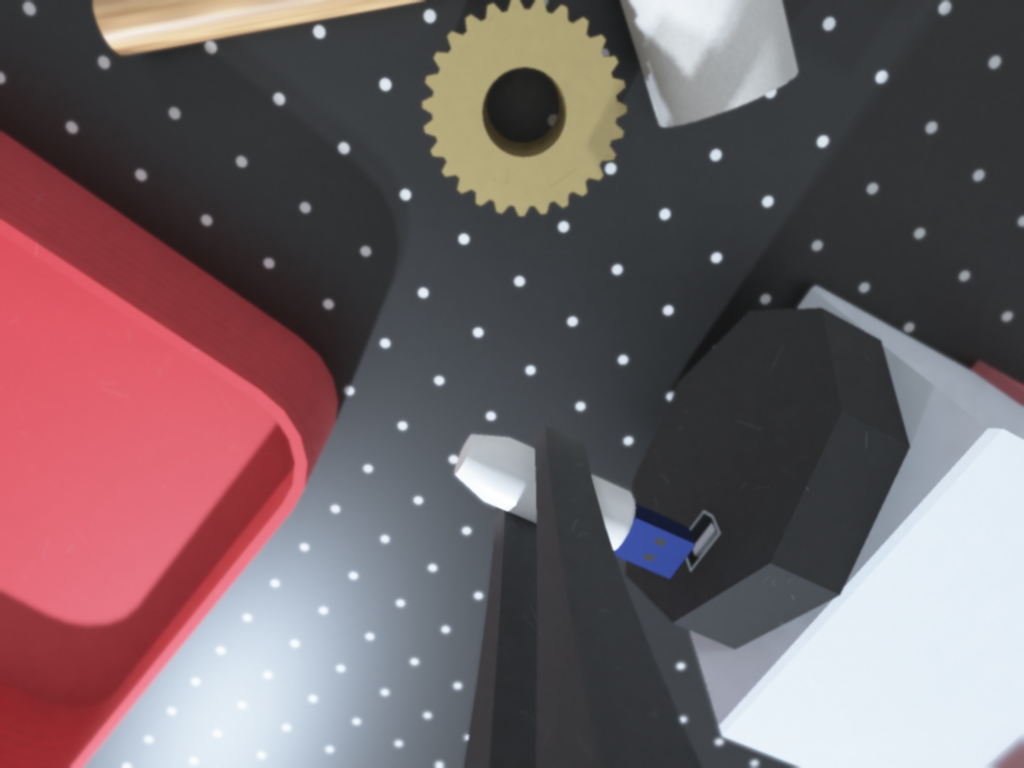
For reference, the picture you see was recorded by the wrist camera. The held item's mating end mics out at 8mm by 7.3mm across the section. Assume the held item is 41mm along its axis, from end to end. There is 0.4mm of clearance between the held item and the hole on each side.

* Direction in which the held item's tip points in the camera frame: [0.89, 0.41, 0.18]
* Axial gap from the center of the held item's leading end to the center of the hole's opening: 6.6 mm

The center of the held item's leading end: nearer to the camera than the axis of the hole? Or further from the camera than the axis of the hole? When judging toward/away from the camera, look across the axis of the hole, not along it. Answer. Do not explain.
Nearer

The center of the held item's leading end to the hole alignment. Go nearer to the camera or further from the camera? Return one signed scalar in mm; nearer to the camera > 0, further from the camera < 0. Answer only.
-7.1

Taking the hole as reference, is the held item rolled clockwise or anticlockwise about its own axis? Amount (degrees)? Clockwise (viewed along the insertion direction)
0°
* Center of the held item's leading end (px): (679, 548)
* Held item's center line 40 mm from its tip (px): (470, 457)
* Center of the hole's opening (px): (699, 537)
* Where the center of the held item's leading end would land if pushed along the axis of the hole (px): (711, 563)

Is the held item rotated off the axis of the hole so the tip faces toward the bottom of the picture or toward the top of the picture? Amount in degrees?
0°
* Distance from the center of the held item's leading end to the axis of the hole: 7.8 mm
